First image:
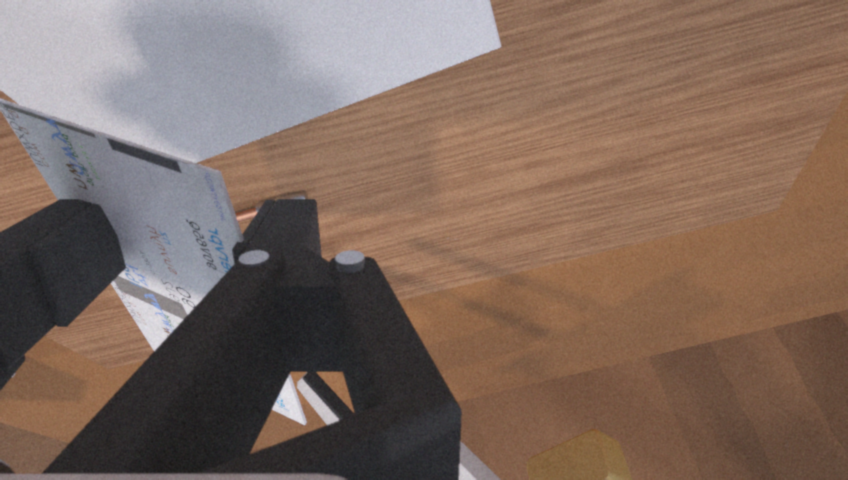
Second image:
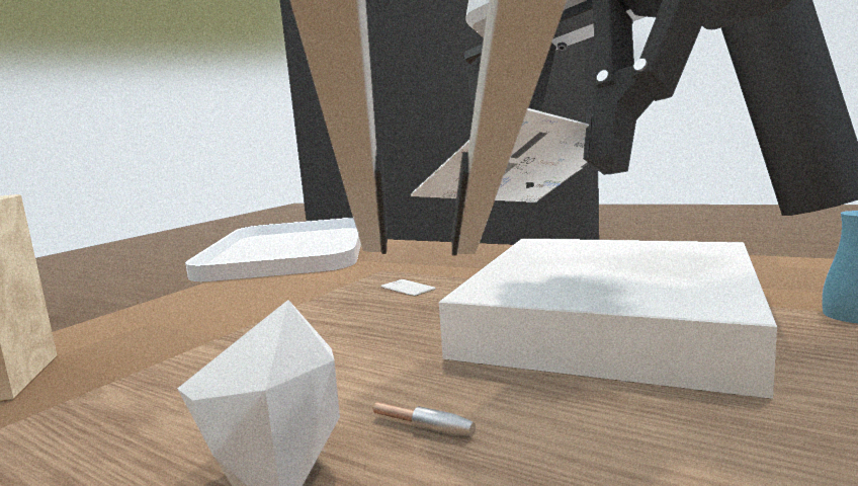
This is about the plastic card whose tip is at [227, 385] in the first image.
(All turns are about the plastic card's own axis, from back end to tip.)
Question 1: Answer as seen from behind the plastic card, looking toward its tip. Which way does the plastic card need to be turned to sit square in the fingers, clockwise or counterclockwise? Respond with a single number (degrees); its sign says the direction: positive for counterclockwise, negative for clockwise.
26
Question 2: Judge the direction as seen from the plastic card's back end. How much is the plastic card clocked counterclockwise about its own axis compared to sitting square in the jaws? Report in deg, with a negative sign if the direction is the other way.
-26
